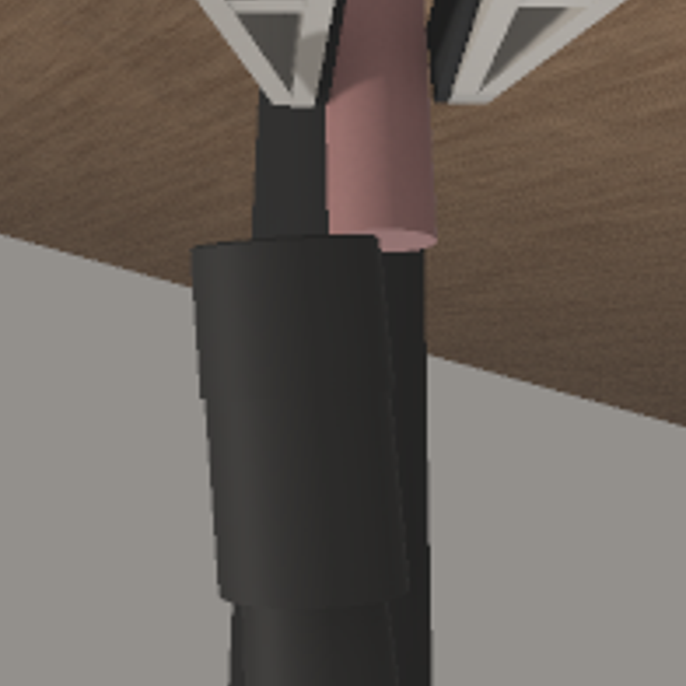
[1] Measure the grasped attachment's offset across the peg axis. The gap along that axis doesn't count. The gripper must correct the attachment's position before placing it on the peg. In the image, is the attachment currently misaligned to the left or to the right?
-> To the left
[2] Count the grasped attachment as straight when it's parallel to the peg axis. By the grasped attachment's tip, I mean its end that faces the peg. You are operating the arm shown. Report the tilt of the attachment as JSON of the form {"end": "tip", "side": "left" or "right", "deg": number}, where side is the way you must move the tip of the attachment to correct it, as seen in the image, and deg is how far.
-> {"end": "tip", "side": "right", "deg": 4}
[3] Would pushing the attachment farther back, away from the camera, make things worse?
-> No
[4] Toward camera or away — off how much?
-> 26.6 mm toward the camera.
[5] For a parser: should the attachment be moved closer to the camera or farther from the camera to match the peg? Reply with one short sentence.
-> It should be moved farther from the camera.
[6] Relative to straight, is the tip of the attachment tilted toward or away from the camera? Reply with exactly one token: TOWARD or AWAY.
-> TOWARD
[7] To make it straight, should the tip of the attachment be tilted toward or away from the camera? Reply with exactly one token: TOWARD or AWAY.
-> AWAY
